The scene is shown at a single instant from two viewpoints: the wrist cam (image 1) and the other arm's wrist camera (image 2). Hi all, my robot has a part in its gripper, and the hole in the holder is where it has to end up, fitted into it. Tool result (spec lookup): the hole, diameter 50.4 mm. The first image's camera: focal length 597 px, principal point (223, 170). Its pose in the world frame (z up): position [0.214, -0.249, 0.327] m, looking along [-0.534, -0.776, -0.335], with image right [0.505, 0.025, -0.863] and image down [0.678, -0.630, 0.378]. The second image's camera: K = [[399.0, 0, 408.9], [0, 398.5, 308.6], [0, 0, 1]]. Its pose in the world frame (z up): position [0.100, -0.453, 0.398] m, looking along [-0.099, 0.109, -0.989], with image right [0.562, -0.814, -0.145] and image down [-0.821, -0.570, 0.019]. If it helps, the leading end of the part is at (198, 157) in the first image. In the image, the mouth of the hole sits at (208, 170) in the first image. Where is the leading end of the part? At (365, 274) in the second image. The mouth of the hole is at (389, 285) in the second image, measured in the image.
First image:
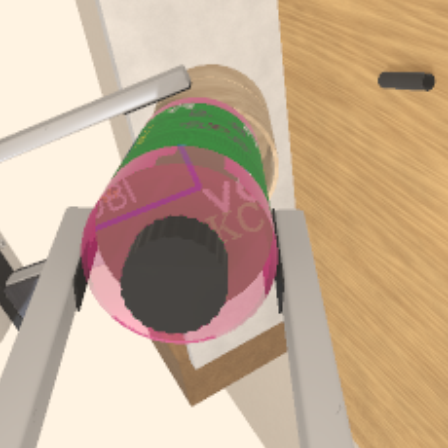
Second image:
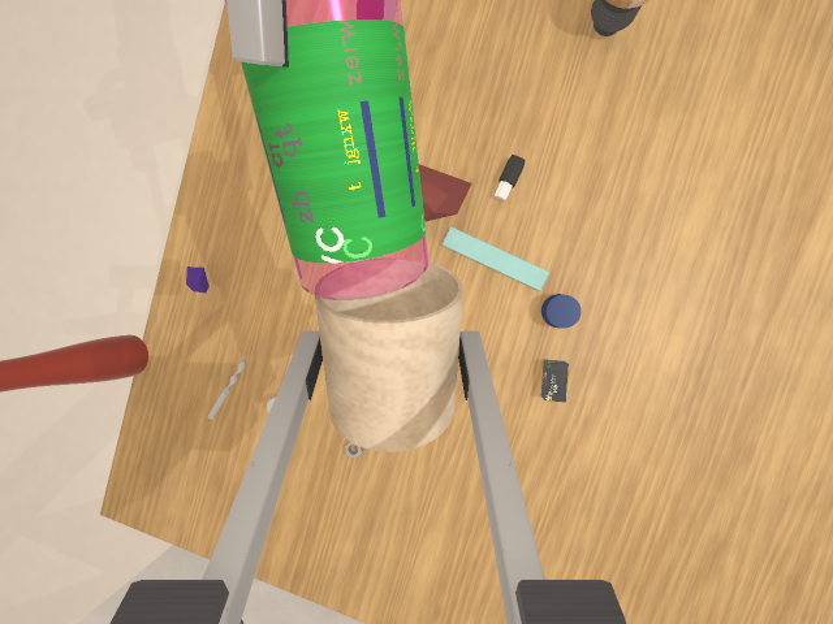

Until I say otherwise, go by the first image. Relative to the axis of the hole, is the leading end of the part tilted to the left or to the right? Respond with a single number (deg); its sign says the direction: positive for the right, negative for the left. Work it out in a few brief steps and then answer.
Leading end at (198, 157)
50 mm back along its center line: (189, 203)
If it were straight, that would be at (191, 223)
The difference has a component of 3.5 px to the left
At about 3.42 px/mm, that's 3.5 / 3.42 = 1.0 mm
Its rear end leans asin(1.0 / 50) = 1° that way, so its leading end points to the right
Final answer: 1

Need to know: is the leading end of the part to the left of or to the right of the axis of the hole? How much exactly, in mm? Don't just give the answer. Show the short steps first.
Leading end at (198, 157), hole at (208, 170)
Gap along the axis ≈ 4.5 mm
Pushed straight in, it lands at (198, 152)
Its miss has a component of 11.5 px to the left
Scale that way ≈ 2.63 px/mm
Offset = 11.5 / 2.63 = 4.4 mm
Final answer: 4.4 mm left

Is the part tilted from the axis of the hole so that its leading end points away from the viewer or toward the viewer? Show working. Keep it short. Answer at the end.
Leading end at (198, 157)
50 mm back along its center line: (189, 203)
If it were straight, that would be at (191, 223)
The difference has a component of 19.2 px toward the viewer
At about 3.01 px/mm, that's 19.2 / 3.01 = 6.4 mm
Its rear end leans asin(6.4 / 50) = 7° that way, so its leading end points away from the viewer
Final answer: Away

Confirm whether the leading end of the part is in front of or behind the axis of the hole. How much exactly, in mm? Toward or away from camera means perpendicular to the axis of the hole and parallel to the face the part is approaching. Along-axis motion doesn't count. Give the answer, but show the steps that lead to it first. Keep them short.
The first image: leading end at (198, 157), hole at (208, 170)
The second image: leading end at (365, 274), hole at (389, 285)
Let g be the gap along the axis, d the offset away from the first image's camera, and s the offset to the right in the first image
s ≈ -4.4 mm
In the first image it looks -4.6 mm out along the axis: 0.41 g + 0.91 d + 0.02 s = -4.6
In the second image it looks 4.0 mm out along the axis: 0.9 g - 0.22 d + 0.37 s = 4.0
Solving: g = 4.5 mm, d = -7.0 mm
Final answer: 7.0 mm in front
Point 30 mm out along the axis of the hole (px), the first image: (206, 206)
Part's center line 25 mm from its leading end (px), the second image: (352, 204)
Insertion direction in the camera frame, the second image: [0.00, 0.87, 0.49]
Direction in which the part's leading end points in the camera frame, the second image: [0.12, 0.89, 0.45]
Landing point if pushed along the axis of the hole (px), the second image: (366, 286)
